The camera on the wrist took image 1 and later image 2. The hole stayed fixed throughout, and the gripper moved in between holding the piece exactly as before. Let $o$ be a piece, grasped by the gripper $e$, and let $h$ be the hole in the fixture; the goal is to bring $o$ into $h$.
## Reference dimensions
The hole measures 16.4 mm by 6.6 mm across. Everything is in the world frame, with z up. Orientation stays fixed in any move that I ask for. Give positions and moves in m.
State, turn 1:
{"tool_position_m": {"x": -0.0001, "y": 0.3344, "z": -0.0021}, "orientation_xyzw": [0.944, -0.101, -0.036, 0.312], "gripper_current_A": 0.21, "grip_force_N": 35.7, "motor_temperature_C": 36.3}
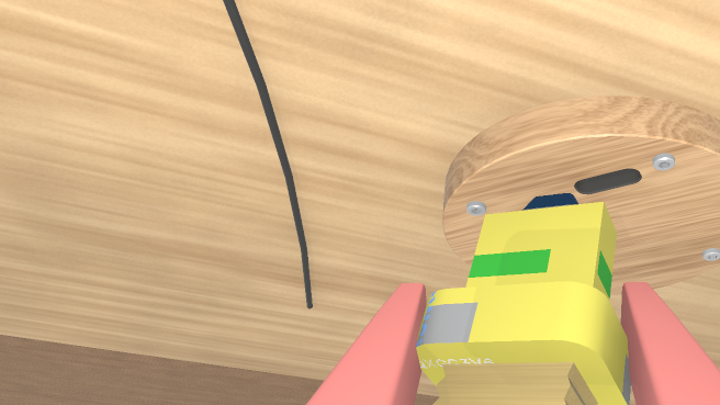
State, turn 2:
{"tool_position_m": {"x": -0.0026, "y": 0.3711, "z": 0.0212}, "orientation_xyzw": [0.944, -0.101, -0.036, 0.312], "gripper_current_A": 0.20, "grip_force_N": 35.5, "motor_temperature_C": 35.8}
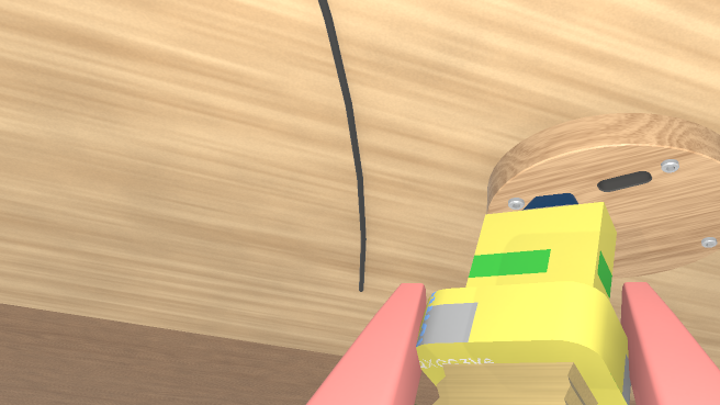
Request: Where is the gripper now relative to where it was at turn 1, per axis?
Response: {"x": -0.0025, "y": 0.0367, "z": 0.0233}
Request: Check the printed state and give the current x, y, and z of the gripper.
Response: {"x": -0.0026, "y": 0.3711, "z": 0.0212}
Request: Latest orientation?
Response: [0.944, -0.101, -0.036, 0.312]
